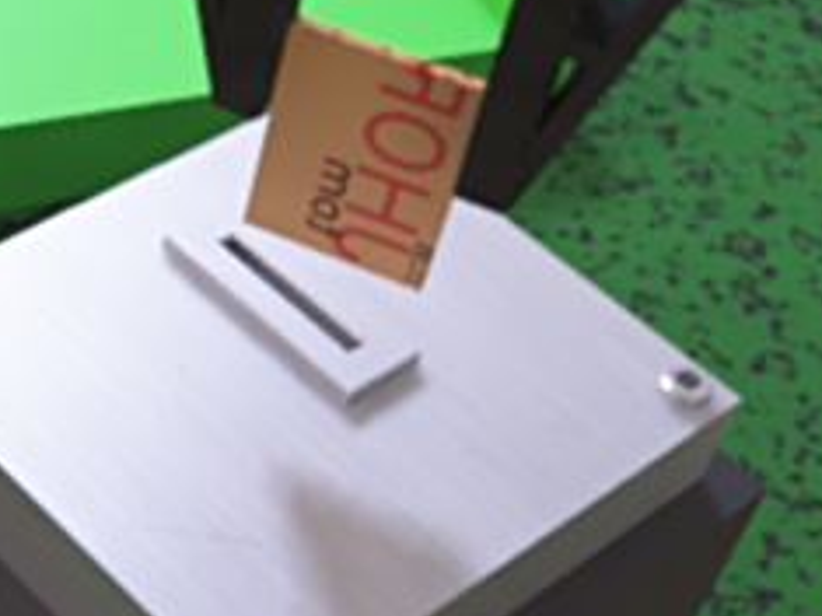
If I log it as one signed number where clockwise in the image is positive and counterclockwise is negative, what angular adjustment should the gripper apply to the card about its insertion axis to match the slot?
25°
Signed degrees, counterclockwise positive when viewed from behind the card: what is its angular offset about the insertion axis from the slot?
+25
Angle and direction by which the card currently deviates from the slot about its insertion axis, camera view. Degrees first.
25° counterclockwise
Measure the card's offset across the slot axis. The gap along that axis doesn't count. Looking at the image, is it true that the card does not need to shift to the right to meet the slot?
Yes
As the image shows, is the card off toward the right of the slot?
Yes
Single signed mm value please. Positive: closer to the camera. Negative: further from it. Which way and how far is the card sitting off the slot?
7.0
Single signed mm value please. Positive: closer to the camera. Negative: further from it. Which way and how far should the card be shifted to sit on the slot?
-7.0
